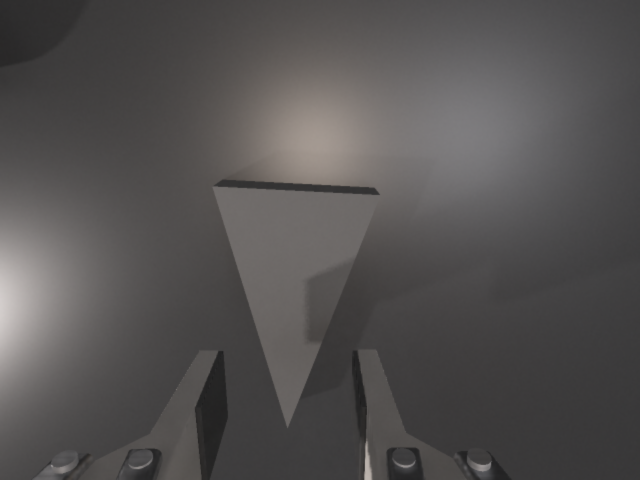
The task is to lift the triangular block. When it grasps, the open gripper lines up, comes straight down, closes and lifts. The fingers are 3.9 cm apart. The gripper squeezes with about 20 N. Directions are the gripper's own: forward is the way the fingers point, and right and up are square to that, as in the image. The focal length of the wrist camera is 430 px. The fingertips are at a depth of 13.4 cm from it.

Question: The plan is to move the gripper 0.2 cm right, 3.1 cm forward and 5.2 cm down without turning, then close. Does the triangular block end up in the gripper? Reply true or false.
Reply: false
